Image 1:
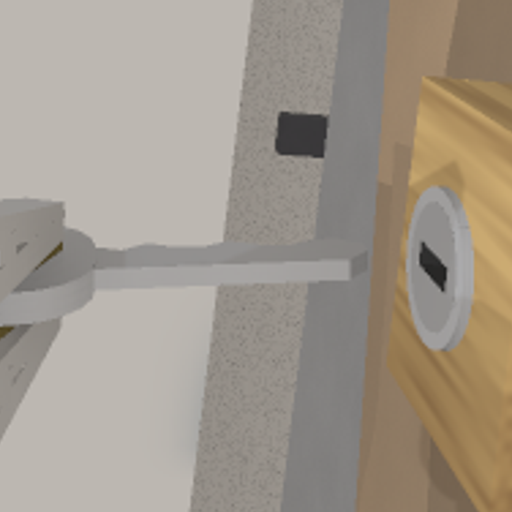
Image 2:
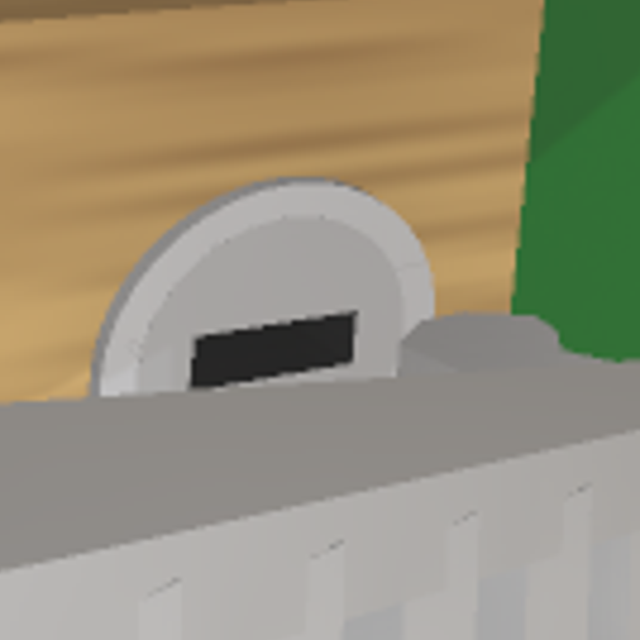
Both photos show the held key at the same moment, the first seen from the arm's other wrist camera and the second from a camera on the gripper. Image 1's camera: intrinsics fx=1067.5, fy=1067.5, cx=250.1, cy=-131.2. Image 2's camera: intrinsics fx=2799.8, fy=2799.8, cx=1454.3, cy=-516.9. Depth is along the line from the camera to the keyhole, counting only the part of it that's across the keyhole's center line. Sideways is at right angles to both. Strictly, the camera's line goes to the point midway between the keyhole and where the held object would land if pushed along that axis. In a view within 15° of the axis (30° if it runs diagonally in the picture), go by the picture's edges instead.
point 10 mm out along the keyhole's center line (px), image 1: (349, 261)
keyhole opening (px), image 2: (274, 350)
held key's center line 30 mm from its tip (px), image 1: (111, 266)
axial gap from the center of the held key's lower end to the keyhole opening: 6.1 mm
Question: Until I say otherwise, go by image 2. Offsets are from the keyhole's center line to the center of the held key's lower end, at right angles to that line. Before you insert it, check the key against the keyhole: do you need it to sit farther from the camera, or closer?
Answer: Closer
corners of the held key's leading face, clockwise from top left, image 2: (422, 320), (465, 311), (464, 355), (420, 365)
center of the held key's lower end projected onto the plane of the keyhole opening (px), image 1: (413, 259)
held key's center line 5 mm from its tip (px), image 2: (491, 359)
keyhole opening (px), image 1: (432, 266)
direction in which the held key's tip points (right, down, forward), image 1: [0.98, 0.03, 0.17]
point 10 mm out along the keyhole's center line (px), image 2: (362, 413)
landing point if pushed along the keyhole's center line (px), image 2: (389, 302)
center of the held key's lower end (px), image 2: (443, 338)
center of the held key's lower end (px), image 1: (365, 256)
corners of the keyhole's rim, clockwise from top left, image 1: (421, 239), (448, 268), (444, 294), (418, 264)
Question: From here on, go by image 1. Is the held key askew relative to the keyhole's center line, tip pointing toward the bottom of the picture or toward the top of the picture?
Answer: up
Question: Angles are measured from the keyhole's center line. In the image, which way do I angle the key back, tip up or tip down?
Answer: Tip down
